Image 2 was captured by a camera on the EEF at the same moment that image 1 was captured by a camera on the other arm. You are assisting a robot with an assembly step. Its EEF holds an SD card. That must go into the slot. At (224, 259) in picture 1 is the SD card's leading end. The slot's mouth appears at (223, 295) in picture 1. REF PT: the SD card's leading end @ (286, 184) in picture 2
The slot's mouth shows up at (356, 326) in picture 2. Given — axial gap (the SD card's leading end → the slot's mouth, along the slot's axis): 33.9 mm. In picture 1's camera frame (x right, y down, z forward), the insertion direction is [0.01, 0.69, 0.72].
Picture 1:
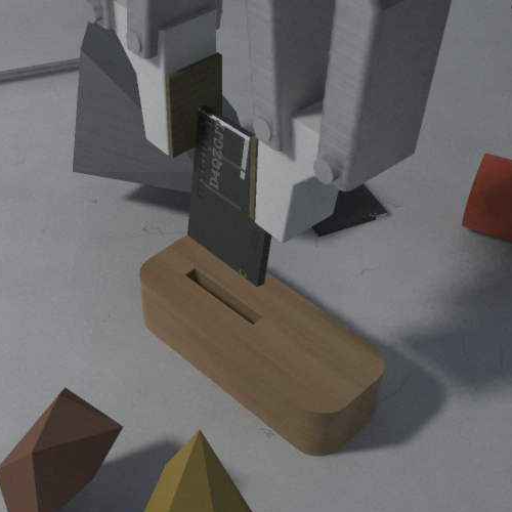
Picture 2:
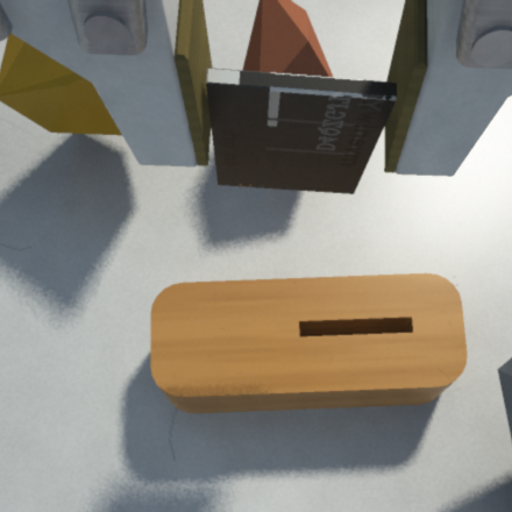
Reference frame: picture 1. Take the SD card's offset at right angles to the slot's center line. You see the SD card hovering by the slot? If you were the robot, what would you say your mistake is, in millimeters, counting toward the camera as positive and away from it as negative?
+21.4 mm

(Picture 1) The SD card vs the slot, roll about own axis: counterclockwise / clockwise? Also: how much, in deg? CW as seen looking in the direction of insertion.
Clockwise, 5 degrees

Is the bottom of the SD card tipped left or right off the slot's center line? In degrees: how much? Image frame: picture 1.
Left, 6 degrees

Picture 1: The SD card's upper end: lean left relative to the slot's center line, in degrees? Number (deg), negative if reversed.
-6

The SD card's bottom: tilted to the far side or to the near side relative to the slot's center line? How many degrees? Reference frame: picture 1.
Near side, 9 degrees
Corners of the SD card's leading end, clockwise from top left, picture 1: (187, 235), (194, 232), (264, 284), (257, 287)
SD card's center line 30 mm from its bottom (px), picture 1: (239, 137)
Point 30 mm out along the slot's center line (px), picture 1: (223, 209)
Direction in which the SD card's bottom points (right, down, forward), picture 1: [-0.08, 0.80, 0.60]
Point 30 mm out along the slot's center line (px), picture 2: (376, 268)
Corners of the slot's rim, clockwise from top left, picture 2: (298, 321), (412, 316), (413, 332), (299, 336)
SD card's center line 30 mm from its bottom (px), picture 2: (301, 91)
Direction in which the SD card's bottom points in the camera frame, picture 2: [-0.05, 0.02, 1.00]
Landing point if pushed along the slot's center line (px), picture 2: (285, 268)
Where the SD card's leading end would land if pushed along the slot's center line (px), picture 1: (224, 357)

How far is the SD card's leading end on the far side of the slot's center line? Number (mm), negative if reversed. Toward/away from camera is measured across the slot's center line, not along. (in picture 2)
11.4

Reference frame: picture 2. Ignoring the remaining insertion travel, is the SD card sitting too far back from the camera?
Yes.

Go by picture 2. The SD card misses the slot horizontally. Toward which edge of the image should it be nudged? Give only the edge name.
right

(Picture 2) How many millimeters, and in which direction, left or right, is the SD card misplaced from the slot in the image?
18.1 mm, left
